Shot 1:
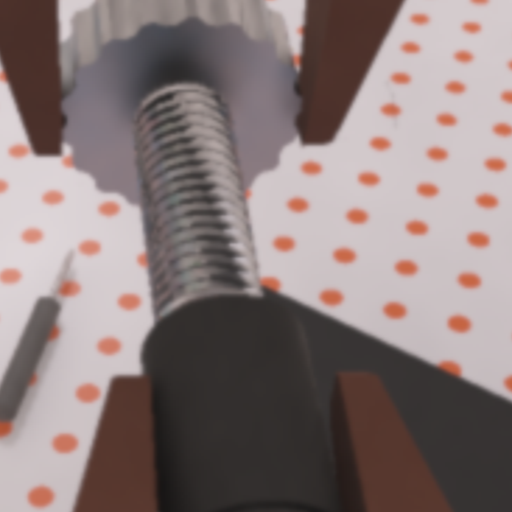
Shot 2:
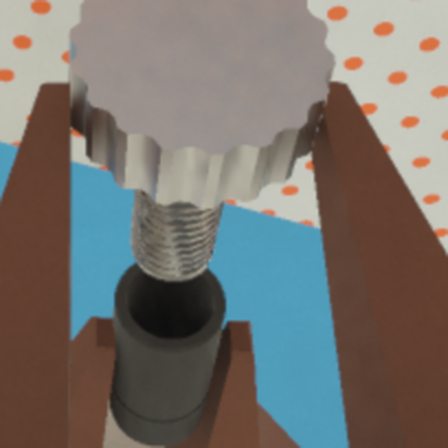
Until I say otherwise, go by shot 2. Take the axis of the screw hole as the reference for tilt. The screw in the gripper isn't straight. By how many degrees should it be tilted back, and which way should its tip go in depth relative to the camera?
2°, tip toward the camera
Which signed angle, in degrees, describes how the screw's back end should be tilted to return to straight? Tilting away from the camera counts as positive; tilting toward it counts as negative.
+2°
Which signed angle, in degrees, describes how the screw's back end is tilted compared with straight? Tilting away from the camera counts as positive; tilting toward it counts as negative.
-2°
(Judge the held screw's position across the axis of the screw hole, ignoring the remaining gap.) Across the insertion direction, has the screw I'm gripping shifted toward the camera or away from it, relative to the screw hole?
It has shifted away from the camera.
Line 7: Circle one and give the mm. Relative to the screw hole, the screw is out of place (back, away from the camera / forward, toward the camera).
Back, away from the camera, 4.6 mm
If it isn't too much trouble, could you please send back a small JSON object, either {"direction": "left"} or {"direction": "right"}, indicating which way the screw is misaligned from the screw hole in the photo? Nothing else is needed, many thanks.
{"direction": "left"}
